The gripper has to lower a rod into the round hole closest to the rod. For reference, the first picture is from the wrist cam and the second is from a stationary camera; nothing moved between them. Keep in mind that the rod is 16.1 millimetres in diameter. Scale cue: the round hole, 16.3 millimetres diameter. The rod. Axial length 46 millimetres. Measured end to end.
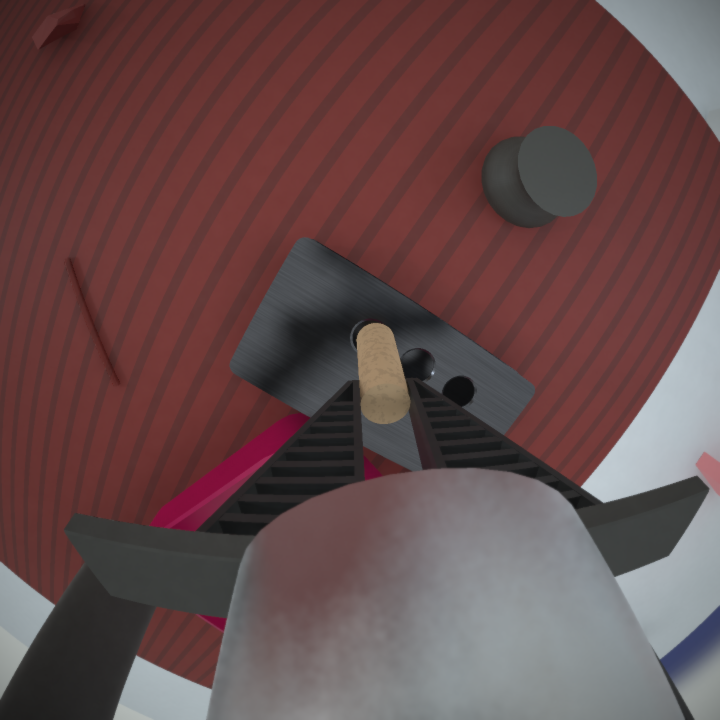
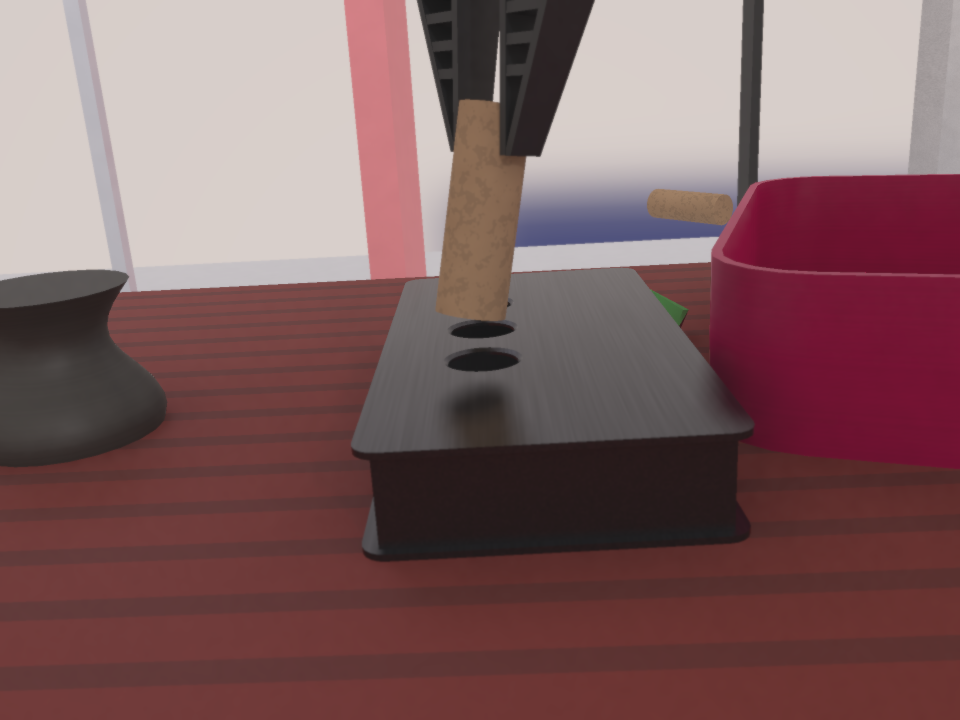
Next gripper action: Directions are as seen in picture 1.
Swing the rod's rear end 13° toward the top of the picture, pivoting on its tip. Shift the rod 1.7 mm to the left and 1.6 mm toward the bottom of the picture. Then slide it straight in.
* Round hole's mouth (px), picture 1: (370, 338)
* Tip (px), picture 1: (375, 340)
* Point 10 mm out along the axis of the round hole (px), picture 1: (371, 343)
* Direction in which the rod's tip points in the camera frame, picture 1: [-0.03, -0.49, 0.87]
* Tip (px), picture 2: (470, 314)
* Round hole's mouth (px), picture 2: (483, 359)
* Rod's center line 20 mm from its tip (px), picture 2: (481, 226)
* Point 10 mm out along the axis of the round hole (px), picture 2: (480, 317)
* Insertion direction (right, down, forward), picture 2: [0.06, 0.95, 0.30]
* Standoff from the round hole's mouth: 10.6 mm
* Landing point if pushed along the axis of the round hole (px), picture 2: (473, 358)
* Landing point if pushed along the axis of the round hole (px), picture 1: (374, 334)
